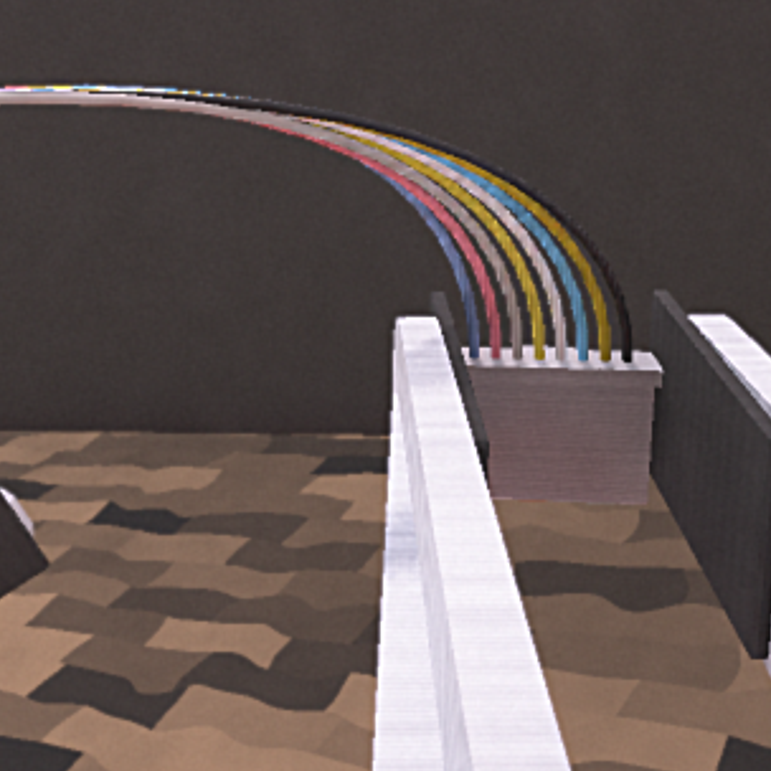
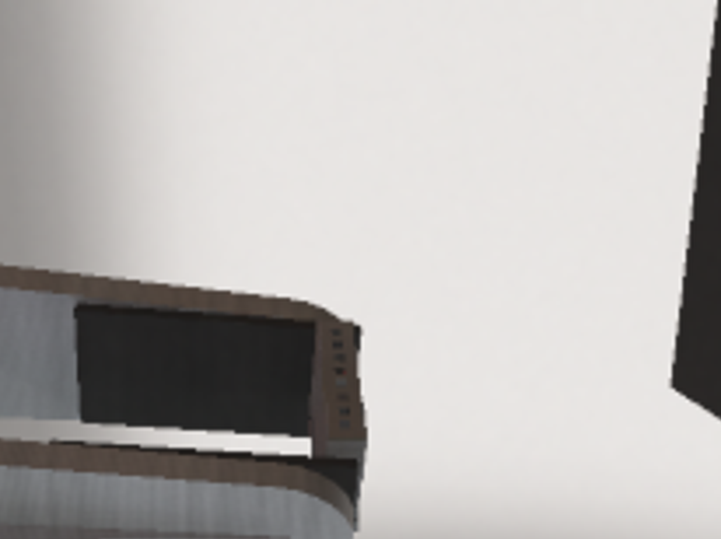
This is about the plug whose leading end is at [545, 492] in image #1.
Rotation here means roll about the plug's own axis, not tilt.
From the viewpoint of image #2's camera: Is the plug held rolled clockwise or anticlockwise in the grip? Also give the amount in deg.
Anticlockwise, 5°
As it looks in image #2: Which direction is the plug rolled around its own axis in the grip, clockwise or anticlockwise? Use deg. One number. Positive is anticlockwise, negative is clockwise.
+5
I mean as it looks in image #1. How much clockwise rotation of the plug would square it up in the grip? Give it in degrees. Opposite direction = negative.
-5
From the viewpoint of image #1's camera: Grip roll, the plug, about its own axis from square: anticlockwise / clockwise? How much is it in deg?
Clockwise, 5°
